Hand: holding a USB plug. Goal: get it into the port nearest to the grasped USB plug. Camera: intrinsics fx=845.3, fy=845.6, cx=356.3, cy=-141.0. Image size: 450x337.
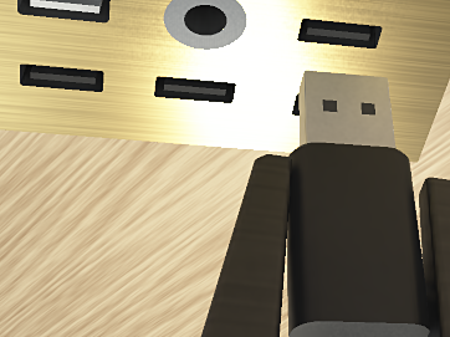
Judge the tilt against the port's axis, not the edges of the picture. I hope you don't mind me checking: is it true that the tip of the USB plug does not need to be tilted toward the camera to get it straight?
Yes
